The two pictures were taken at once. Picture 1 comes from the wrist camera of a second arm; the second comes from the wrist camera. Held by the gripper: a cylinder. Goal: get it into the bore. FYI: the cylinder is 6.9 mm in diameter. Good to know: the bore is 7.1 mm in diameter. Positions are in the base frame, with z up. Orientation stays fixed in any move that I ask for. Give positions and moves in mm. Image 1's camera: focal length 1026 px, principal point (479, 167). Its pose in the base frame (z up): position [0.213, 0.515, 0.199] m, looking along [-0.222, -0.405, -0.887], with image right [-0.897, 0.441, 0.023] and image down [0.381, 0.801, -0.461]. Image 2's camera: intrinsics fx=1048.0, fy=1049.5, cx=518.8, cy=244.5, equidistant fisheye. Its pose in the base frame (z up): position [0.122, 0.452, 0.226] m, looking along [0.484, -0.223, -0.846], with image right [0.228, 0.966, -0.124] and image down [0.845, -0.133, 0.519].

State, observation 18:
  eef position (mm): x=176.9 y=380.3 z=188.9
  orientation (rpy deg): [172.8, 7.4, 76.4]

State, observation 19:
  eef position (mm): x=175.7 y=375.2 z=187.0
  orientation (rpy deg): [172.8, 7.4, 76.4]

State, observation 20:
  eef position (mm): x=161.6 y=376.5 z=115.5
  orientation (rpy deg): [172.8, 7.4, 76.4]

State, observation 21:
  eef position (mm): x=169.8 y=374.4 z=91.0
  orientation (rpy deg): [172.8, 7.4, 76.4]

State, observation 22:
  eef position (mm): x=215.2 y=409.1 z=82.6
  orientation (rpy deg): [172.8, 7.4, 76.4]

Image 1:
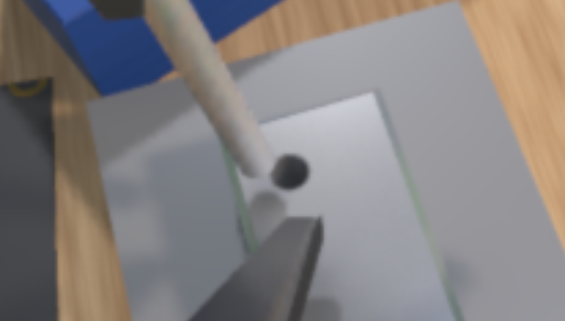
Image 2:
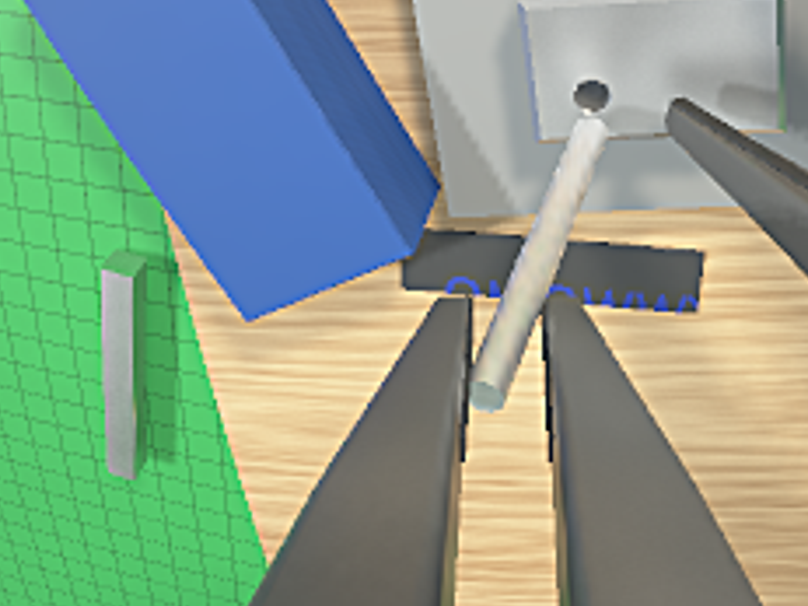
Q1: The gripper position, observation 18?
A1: x=176.9 y=380.3 z=188.9

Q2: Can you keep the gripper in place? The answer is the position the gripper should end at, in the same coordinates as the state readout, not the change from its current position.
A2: x=215.2 y=409.1 z=82.6
